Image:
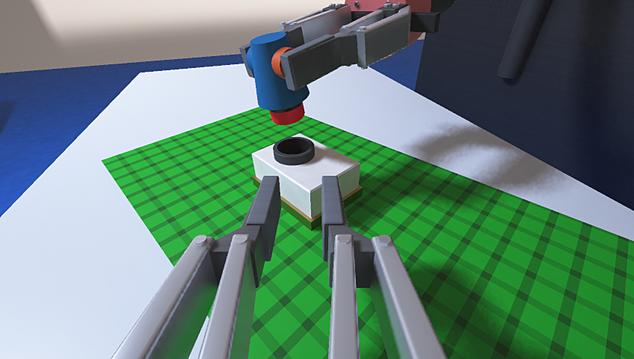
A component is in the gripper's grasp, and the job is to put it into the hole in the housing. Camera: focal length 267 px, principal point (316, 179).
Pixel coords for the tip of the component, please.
(288, 116)
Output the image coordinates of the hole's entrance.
(293, 146)
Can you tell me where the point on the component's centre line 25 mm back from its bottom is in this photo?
(281, 87)
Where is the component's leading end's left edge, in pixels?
(273, 120)
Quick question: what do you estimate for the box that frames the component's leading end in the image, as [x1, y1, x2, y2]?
[273, 109, 304, 125]
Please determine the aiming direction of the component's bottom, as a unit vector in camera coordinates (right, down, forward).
[0.17, 0.74, 0.66]
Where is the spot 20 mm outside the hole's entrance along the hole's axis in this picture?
(291, 124)
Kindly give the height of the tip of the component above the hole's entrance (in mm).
26
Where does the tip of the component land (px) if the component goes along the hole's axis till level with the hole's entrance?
(291, 144)
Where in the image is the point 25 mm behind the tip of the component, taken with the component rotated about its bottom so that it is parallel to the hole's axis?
(286, 85)
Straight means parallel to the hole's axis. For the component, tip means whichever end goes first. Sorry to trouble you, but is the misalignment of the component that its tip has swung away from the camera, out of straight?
Yes
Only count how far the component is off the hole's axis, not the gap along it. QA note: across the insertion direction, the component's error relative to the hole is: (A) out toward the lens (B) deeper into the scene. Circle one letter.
B
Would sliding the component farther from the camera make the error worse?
Yes
